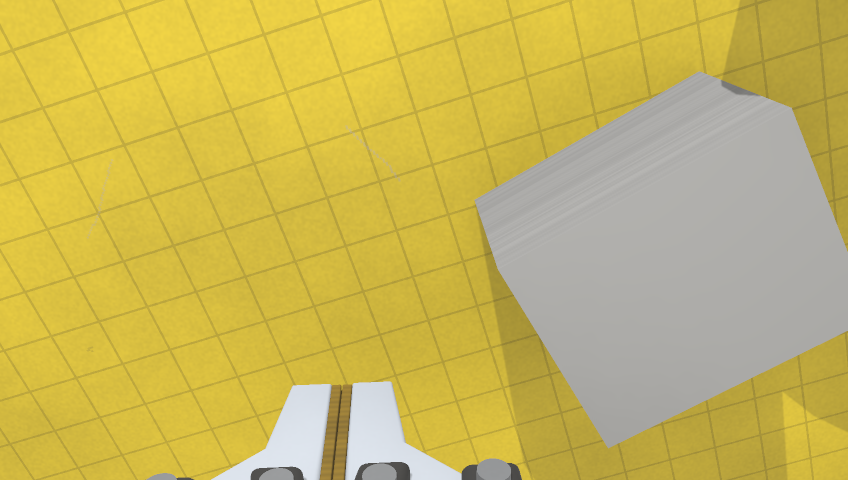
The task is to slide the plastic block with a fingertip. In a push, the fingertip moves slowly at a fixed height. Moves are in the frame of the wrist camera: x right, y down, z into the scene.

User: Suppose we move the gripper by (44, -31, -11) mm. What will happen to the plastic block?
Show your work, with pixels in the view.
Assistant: The push goes from (345, 426) to (617, 243).
In the view, it goes mostly right.
The center of mass is at (655, 253). Projected to the push's height, it's at (659, 258).
The push's line passes above the center of mass.
Pushing right, above the center of mass, turns it clockwise.
Answer: It slides, and turns clockwise by about 20° (seen from above).
